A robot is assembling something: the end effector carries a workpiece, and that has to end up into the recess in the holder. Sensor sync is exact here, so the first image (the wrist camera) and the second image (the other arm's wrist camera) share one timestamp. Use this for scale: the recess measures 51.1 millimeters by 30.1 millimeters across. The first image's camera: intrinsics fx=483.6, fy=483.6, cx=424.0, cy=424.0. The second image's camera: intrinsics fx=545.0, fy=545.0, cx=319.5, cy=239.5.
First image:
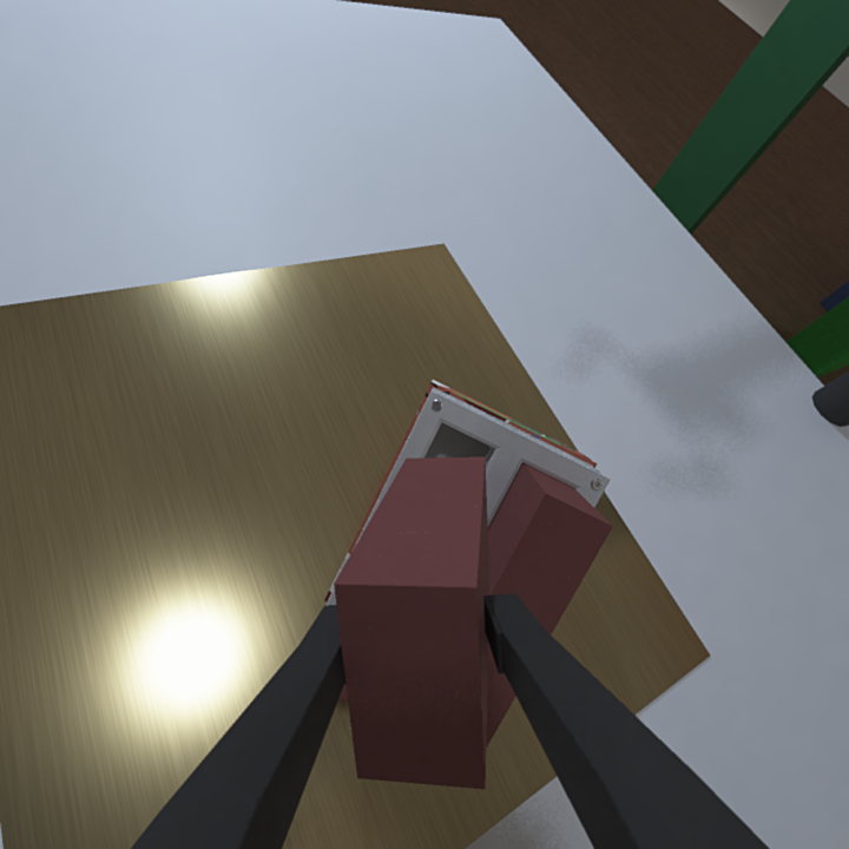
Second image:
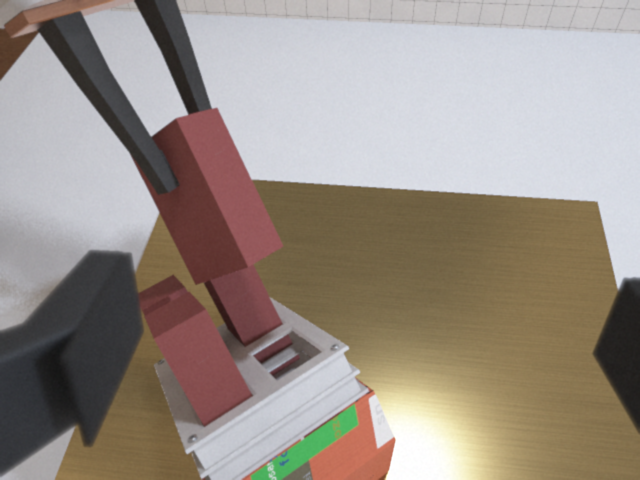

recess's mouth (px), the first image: (445, 480)
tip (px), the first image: (448, 520)
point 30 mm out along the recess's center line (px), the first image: (446, 497)
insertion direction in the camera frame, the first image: [0.04, -0.13, 0.99]
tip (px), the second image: (238, 266)
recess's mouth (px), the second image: (284, 351)
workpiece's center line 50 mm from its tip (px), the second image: (199, 186)
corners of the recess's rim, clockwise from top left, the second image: (250, 352), (290, 328), (321, 350), (276, 379)
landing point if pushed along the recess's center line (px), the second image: (282, 352)
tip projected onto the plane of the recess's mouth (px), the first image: (447, 481)
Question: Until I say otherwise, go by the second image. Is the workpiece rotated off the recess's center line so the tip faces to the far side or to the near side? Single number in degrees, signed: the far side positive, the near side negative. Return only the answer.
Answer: -8.7
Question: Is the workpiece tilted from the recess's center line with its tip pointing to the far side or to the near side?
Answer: near side
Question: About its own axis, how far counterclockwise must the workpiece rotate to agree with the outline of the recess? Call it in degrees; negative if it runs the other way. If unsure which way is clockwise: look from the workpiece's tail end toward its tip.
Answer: -29.1
